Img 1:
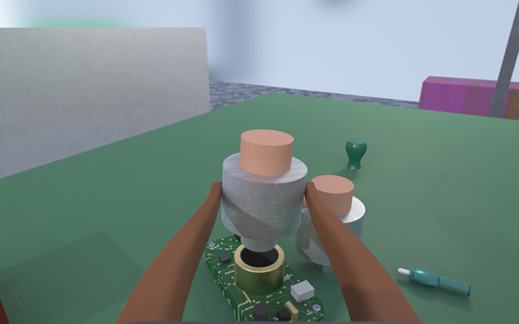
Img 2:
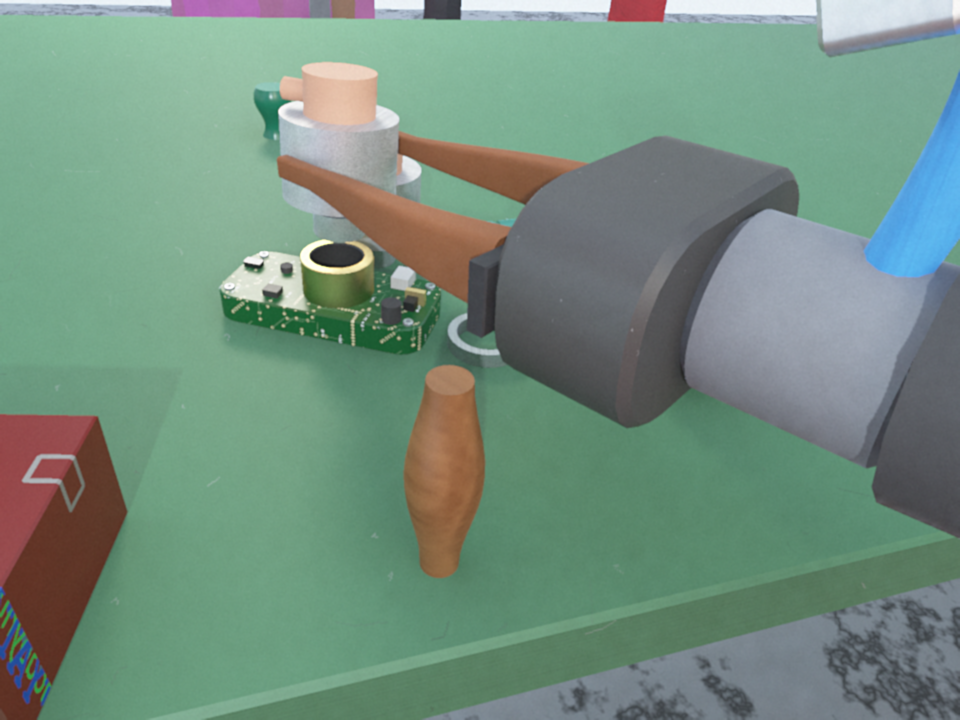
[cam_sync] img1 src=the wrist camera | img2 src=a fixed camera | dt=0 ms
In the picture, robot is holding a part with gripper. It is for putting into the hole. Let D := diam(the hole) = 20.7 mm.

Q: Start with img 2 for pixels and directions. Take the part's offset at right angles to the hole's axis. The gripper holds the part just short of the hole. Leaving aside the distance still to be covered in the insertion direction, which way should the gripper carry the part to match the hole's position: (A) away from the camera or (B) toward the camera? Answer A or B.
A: A
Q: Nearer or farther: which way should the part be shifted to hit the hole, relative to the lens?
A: Farther
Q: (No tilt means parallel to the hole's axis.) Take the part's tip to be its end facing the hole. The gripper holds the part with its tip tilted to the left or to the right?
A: The tip is tilted to the left.
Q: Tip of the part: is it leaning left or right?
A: Left.
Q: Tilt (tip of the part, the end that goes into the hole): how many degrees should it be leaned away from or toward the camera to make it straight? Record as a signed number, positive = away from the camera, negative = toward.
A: 2.8°
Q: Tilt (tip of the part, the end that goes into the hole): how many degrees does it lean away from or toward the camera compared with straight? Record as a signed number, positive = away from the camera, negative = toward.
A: -2.8°
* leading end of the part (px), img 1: [259, 241]
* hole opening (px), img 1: [259, 254]
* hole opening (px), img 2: [336, 255]
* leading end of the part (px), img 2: [339, 232]
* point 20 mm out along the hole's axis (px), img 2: [334, 208]
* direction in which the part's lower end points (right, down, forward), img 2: [-0.10, 0.84, 0.54]
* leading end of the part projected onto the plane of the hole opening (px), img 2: [340, 257]
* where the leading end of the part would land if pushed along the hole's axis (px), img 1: [258, 257]
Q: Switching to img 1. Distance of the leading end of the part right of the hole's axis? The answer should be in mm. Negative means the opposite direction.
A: -0.3
